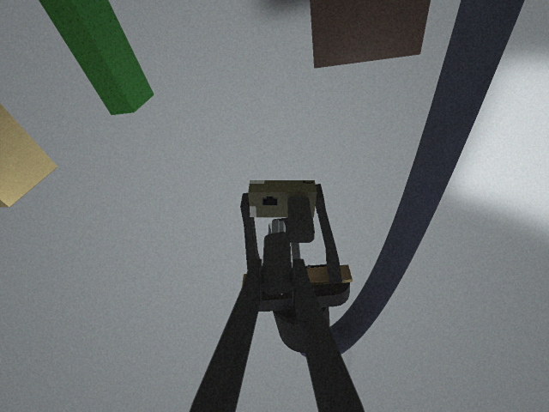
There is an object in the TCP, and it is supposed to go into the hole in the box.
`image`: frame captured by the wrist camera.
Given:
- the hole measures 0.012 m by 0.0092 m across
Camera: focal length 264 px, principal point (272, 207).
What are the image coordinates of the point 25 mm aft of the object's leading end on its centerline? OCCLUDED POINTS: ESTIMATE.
(277, 249)
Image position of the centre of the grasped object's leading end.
(277, 224)
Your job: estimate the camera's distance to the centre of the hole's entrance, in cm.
22.3 cm
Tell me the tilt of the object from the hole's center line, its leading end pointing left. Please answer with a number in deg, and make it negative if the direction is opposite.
0
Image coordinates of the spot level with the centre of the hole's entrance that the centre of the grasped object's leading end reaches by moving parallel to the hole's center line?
(277, 202)
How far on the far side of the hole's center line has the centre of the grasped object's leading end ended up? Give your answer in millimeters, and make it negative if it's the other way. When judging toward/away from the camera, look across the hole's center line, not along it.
0.1
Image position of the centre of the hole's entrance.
(269, 201)
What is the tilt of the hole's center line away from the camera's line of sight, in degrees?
38
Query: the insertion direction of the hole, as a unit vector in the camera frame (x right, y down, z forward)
[0.02, -0.63, 0.78]
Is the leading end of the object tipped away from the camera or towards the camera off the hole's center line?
away
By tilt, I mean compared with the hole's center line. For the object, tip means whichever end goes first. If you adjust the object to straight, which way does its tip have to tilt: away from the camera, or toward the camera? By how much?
Toward the camera, 2 degrees
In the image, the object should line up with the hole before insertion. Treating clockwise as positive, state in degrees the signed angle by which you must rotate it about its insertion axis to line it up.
+16°
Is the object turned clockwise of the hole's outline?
No.
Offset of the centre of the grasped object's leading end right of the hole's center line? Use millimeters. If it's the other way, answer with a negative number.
6.1
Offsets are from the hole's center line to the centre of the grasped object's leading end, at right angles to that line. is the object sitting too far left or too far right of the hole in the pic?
too far right
